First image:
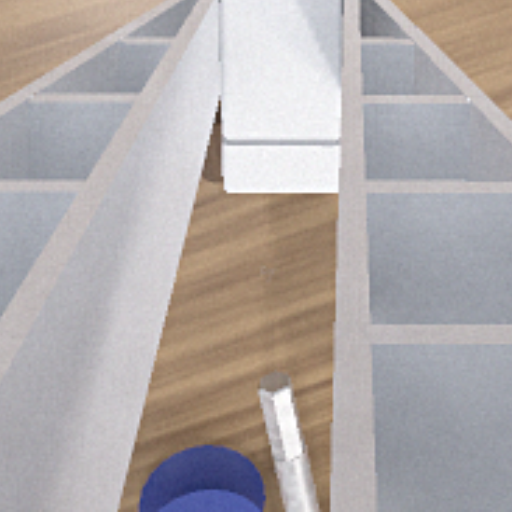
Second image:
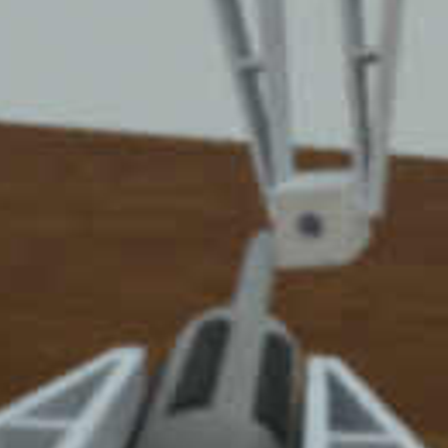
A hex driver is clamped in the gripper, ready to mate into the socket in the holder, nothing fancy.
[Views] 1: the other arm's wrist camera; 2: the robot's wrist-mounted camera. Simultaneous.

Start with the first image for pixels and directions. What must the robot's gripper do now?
Tilt the hex driver's back end 10° left, pivoting on its tip. Move the hex driver 2 mm right and 2 mm away from the camera. Then guide it straight in.
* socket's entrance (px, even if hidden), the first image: (285, 161)
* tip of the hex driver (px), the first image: (273, 382)
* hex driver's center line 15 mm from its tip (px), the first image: (295, 479)
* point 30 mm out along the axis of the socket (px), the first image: (287, 384)
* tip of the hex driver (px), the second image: (264, 243)
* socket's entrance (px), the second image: (309, 226)
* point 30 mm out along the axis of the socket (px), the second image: (272, 257)
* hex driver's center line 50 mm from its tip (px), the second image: (245, 326)
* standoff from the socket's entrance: 28 mm
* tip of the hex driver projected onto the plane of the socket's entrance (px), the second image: (299, 215)
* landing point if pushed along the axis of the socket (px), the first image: (271, 171)

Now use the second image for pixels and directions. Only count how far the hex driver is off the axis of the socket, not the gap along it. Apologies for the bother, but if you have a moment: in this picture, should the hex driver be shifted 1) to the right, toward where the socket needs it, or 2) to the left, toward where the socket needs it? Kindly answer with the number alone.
1

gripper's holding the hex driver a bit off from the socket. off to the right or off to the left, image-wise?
to the left
